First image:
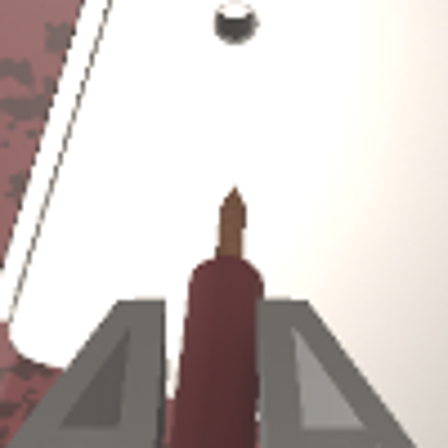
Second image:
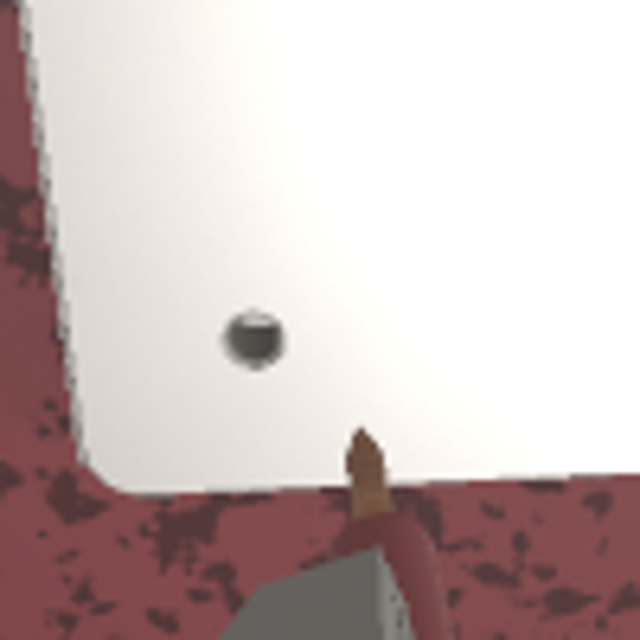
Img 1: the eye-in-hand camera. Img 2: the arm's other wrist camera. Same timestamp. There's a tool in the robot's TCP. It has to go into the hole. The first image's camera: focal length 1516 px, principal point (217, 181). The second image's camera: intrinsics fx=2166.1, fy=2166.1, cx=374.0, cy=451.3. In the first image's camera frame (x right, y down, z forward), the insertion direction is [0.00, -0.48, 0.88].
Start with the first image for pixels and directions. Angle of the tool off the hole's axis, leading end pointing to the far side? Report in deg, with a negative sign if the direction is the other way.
-4.0
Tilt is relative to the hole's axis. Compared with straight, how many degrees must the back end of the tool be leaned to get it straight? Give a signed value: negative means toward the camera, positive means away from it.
-4.0°
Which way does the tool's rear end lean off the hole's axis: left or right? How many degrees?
3.4° left
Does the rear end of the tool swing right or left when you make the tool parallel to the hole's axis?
right
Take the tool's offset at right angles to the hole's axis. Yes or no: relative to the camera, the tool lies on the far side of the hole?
Yes
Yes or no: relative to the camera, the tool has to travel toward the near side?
Yes
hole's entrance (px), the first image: (235, 24)
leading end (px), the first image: (235, 187)
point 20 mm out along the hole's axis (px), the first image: (237, 102)
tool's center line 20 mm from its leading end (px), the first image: (224, 308)
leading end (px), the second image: (359, 429)
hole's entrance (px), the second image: (253, 340)
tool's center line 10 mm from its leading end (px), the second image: (371, 504)
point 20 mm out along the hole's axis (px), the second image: (239, 463)
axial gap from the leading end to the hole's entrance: 0.0207 m
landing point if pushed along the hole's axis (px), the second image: (361, 305)
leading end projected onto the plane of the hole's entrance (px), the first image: (233, 98)
